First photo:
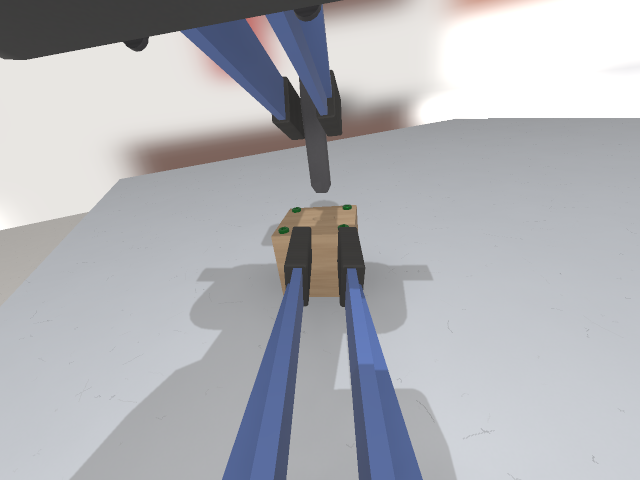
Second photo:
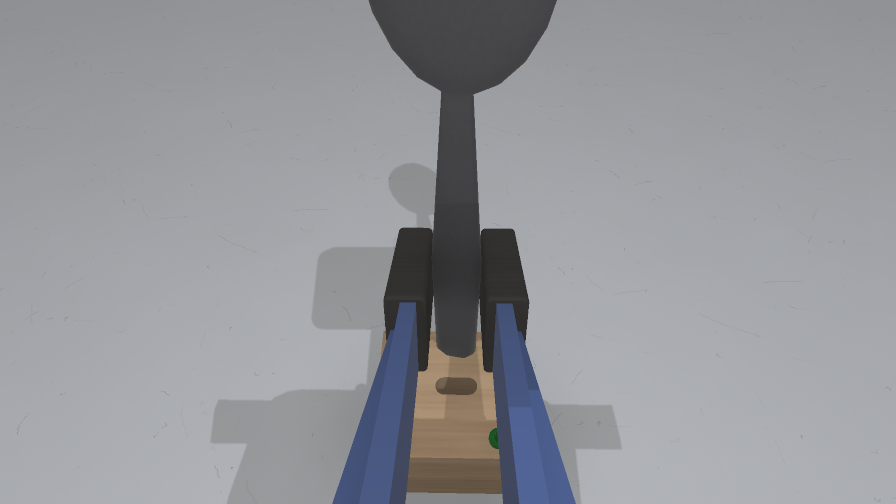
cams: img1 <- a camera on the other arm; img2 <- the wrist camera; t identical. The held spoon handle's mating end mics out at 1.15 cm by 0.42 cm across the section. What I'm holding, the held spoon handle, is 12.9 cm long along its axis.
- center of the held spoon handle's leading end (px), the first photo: (321, 192)
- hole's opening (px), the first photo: (323, 218)
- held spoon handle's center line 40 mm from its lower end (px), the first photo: (313, 114)
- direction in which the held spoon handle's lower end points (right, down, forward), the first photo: [0.11, 0.89, 0.44]
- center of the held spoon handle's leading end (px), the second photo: (455, 353)
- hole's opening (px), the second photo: (456, 385)
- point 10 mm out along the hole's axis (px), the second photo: (456, 371)
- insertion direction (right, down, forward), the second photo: [0.01, 0.63, 0.78]
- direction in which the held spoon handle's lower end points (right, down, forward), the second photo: [0.01, 0.63, 0.77]
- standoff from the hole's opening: 14.0 mm
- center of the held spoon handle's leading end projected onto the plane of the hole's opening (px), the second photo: (455, 374)
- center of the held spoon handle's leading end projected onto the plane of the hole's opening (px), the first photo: (324, 215)
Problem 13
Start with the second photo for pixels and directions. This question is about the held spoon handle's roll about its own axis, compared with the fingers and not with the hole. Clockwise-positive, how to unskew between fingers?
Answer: -10°
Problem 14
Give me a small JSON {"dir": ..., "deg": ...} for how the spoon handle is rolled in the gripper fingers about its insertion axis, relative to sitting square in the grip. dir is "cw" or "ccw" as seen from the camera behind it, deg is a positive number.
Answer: {"dir": "cw", "deg": 10}
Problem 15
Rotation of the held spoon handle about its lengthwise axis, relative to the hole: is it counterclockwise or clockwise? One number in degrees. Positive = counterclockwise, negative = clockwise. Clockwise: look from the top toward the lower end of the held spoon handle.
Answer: -10
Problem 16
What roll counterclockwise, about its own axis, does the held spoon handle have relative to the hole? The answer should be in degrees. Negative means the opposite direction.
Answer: -10
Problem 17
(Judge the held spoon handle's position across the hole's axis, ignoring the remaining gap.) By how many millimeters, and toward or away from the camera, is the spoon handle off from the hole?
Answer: 4.0 mm away from the camera.
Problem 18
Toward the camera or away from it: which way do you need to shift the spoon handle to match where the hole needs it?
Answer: Toward
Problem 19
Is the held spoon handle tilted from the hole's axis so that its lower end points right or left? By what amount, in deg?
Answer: 0°
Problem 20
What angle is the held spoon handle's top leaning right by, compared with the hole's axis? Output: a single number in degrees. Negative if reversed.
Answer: 0
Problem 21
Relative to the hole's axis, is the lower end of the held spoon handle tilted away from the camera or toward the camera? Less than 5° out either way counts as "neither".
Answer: neither
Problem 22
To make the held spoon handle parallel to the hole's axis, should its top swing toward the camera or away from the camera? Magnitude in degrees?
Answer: 0°
